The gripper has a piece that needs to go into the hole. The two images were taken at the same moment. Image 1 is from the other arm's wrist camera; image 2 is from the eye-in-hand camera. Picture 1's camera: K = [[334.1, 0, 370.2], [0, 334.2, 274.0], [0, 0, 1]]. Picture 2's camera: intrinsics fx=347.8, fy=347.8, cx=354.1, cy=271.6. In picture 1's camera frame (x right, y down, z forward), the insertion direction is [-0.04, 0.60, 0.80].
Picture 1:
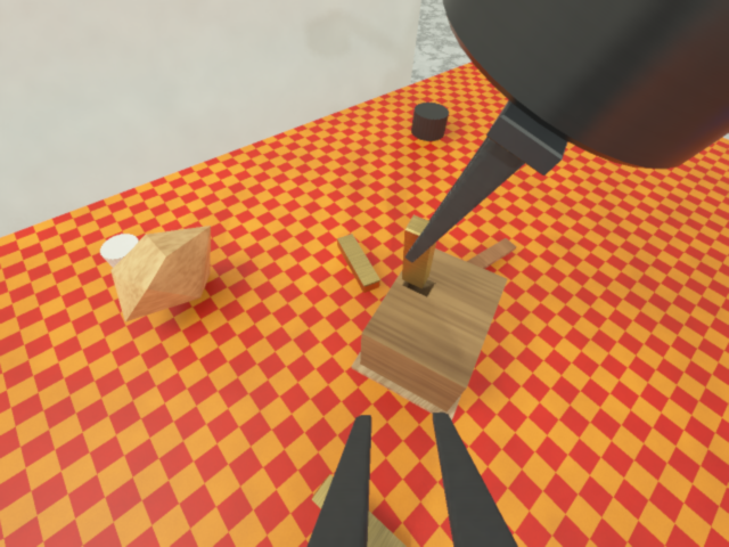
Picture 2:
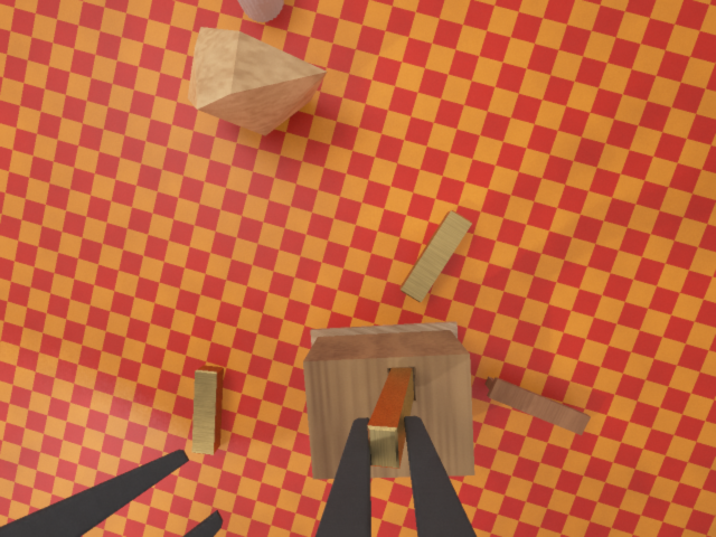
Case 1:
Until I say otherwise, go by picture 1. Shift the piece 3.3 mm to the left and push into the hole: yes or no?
No. That move goes the wrong way. Tilt the piece's rear end 3° to the right and 11° further from the camera, pivoting on its leading end. Shift the piece 3.3 mm to the right. Then push it straight in.
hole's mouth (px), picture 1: [419, 283]
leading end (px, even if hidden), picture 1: [415, 278]
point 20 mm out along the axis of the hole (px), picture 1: [424, 264]
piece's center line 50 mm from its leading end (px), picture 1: [421, 234]
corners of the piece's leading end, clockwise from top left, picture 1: [409, 269], [427, 277], [421, 287], [403, 279]
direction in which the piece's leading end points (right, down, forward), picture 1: [0.06, 0.46, 0.88]
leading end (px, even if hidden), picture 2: [402, 381]
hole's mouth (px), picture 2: [402, 384]
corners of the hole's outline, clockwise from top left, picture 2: [388, 368], [414, 367], [416, 400], [390, 401]
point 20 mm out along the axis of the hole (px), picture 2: [405, 403]
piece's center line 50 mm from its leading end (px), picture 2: [386, 436]
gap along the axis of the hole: 3.3 mm
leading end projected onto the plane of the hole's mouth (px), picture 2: [402, 378]
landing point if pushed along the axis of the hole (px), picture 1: [414, 281]
